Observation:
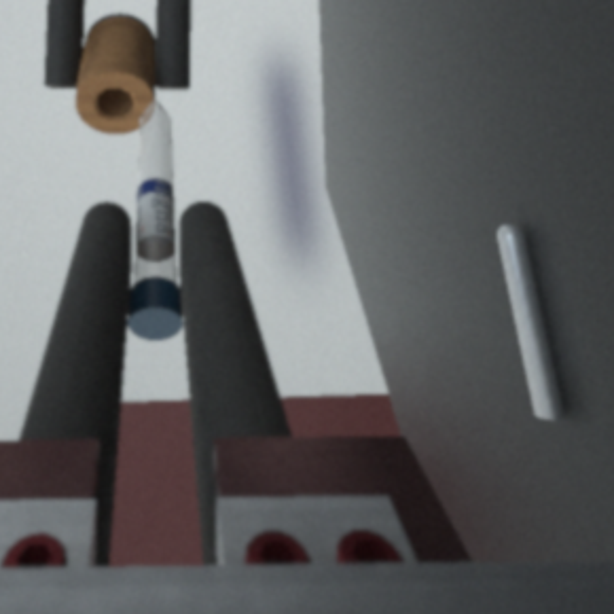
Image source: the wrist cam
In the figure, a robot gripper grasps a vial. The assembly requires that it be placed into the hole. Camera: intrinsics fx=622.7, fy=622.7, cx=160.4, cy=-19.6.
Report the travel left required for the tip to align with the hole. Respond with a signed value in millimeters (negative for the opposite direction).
12.4
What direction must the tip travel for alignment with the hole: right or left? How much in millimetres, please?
12.4 mm left
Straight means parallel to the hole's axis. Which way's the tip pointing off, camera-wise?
Toward the camera.
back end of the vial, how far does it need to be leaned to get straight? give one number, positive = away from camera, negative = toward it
-2°
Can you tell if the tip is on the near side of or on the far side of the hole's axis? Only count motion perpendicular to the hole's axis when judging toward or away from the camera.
Near side
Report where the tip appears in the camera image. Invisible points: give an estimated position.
[155, 103]
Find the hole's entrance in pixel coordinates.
[115, 104]
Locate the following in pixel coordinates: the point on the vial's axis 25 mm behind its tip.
[155, 163]
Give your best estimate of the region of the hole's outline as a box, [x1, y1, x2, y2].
[96, 89, 133, 118]
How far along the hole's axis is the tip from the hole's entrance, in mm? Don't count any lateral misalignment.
2.3 mm
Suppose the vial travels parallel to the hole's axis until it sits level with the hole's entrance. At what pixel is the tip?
[155, 98]
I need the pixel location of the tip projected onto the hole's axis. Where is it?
[114, 109]
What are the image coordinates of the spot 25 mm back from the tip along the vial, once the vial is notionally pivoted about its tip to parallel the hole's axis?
[155, 161]
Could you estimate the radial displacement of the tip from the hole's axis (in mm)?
12.7
